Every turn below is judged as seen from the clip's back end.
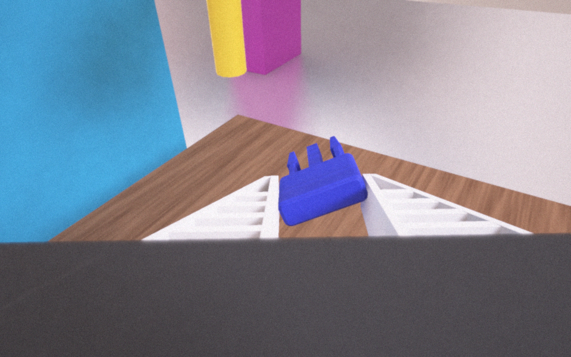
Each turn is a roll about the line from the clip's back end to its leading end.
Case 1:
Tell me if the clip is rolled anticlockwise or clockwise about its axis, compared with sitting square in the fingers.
Anticlockwise

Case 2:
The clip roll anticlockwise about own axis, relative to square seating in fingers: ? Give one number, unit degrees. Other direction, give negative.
21

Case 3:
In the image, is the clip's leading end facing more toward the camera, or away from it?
Away
